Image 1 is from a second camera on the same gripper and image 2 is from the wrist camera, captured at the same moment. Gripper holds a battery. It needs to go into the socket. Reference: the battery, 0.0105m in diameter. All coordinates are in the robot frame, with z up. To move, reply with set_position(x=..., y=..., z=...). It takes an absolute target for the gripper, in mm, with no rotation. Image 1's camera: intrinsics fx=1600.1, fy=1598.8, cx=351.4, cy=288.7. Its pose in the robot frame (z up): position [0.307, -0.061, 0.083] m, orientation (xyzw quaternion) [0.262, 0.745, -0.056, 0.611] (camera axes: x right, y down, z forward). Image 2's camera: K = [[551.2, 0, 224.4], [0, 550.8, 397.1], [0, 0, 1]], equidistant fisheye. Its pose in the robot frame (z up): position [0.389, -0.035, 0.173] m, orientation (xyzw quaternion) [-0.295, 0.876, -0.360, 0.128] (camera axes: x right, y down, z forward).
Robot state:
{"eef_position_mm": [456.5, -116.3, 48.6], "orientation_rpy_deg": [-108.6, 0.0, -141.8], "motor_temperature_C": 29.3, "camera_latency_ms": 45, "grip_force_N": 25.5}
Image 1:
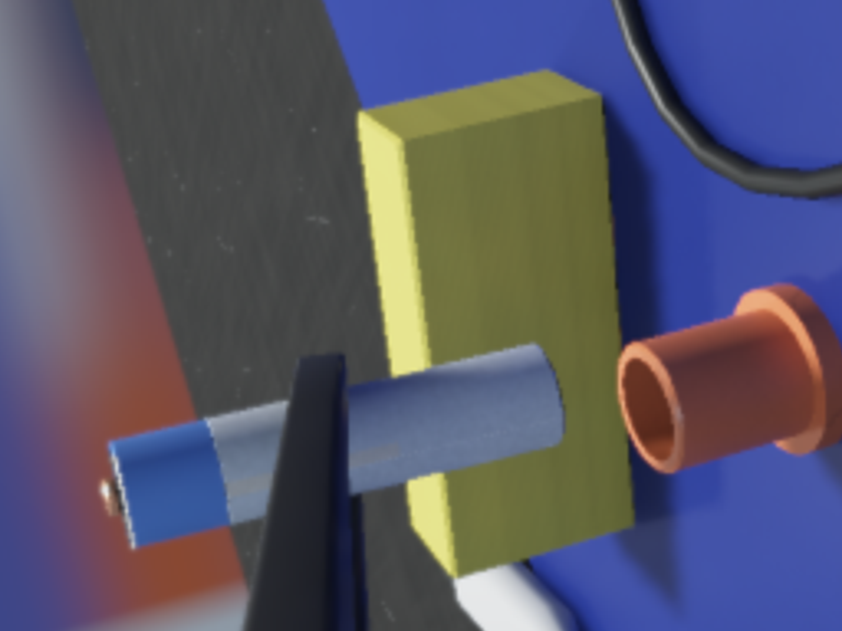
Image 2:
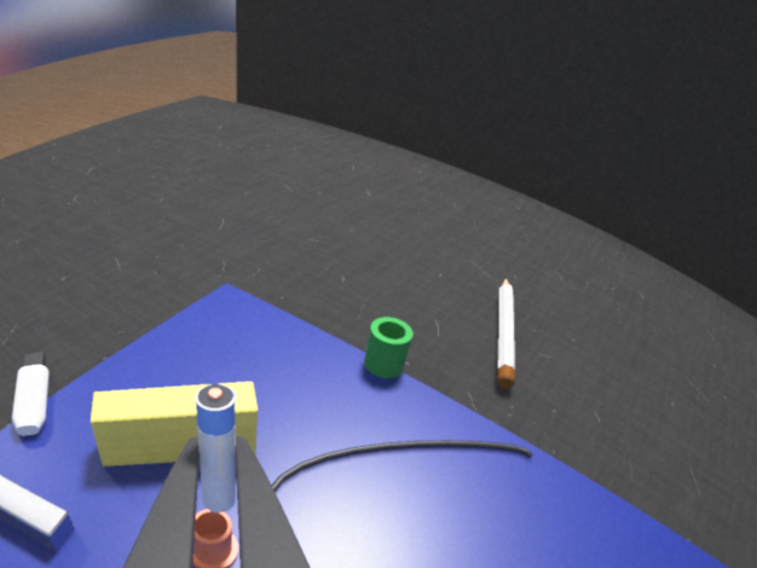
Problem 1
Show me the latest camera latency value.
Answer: 45 ms

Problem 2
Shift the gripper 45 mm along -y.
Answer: set_position(x=456.5, y=-161.3, z=48.6)

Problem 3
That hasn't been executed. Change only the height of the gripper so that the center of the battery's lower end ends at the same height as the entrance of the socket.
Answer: set_position(x=456.5, y=-116.3, z=39.2)
